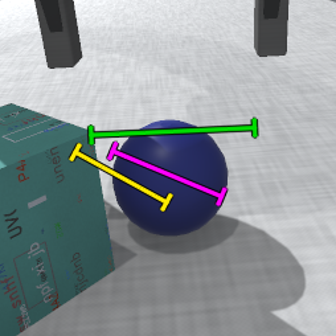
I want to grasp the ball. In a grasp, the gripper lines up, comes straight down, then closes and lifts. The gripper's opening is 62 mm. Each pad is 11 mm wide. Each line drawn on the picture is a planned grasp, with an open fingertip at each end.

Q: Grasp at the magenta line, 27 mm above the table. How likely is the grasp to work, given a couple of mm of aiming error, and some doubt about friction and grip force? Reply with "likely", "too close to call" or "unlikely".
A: likely
